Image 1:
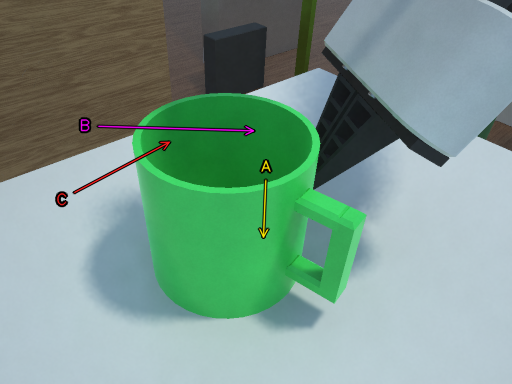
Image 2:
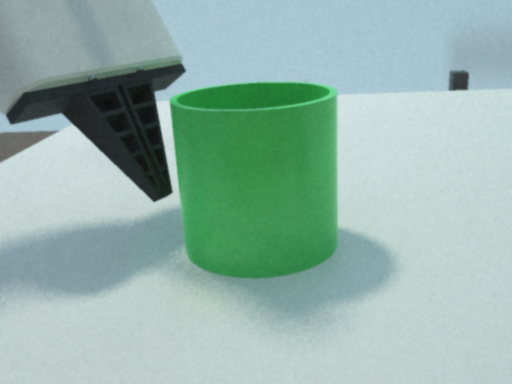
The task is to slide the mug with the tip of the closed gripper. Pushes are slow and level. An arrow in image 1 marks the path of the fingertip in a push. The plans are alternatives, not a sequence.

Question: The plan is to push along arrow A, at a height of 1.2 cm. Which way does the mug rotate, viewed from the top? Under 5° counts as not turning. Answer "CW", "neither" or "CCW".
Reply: CW

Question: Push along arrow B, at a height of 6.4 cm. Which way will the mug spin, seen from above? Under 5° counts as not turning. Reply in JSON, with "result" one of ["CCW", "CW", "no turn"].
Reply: {"result": "CW"}
